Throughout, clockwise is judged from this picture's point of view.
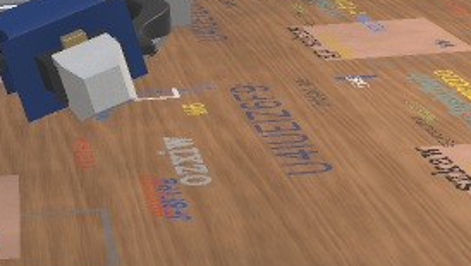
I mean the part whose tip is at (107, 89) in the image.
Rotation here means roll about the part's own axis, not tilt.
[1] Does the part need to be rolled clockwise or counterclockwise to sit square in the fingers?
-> clockwise
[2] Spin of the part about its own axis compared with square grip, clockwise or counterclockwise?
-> counterclockwise
